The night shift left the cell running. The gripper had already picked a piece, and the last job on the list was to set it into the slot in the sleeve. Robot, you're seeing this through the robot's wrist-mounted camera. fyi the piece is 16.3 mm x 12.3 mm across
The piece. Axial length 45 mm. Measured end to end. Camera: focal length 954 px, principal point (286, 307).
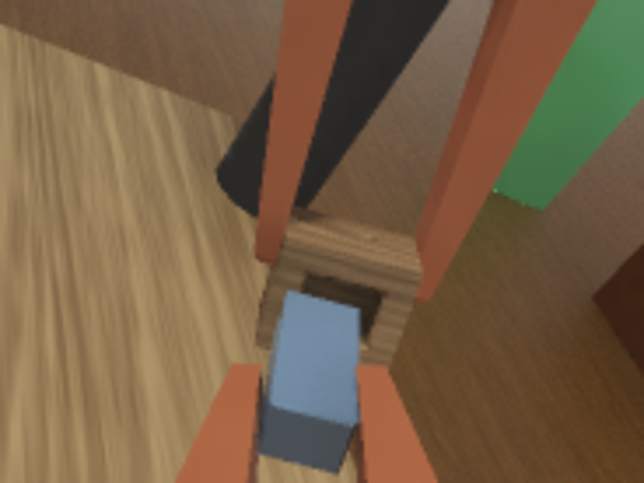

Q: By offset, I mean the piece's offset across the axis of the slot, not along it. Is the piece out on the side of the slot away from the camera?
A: No

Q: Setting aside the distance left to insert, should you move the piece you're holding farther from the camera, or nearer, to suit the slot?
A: Farther

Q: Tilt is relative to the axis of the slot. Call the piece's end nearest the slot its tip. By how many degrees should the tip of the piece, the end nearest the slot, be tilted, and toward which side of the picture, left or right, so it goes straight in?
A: 3° to the left

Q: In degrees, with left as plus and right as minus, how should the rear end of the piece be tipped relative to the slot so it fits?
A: -3°

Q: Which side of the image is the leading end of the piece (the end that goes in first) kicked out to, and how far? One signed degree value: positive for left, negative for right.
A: -3°

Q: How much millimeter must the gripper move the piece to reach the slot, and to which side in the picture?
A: 4.9 mm to the right

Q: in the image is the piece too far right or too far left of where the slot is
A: too far left

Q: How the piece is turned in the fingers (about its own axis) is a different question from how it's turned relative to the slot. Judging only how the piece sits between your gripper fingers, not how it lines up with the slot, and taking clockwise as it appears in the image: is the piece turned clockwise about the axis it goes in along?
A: Yes
